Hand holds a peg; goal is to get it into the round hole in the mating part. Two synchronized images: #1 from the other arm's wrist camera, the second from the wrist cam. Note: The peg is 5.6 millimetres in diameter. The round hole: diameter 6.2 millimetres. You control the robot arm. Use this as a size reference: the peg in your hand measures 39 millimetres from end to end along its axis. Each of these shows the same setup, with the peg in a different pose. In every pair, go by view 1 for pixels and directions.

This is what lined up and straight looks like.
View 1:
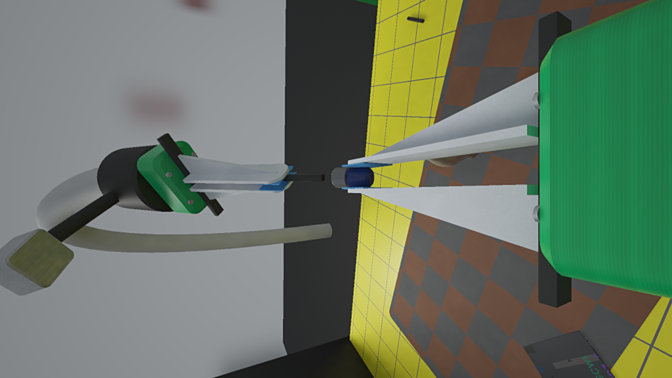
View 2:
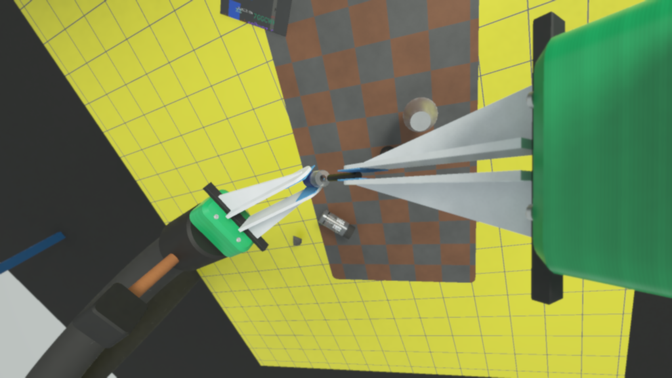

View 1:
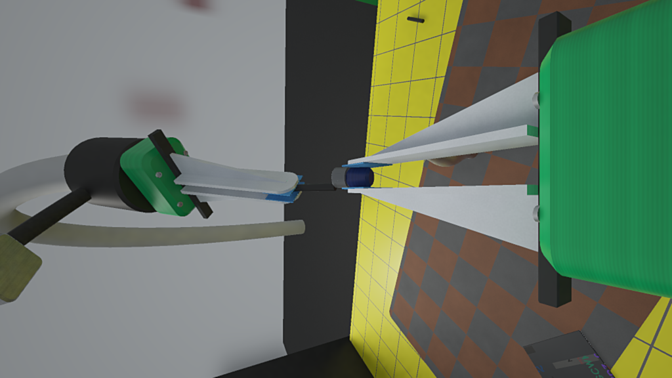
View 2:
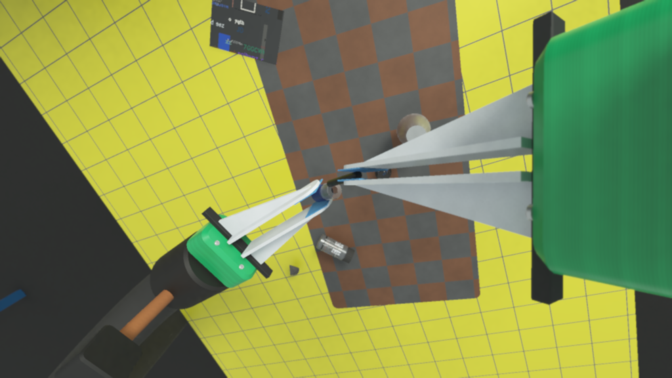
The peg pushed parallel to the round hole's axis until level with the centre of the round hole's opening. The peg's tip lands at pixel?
[335, 186]

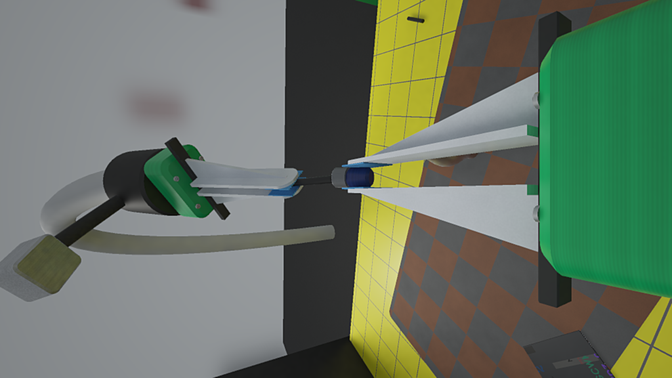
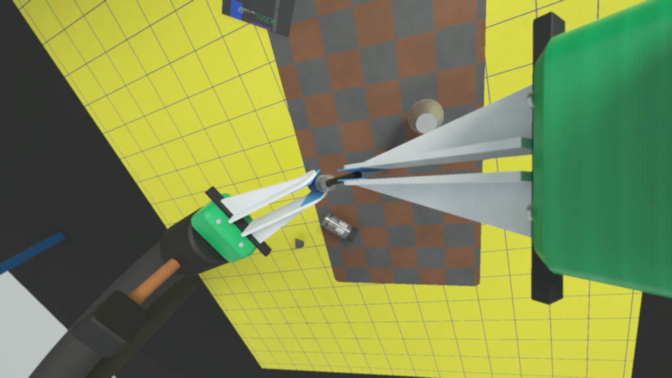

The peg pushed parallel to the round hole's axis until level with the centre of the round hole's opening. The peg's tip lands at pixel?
[335, 179]
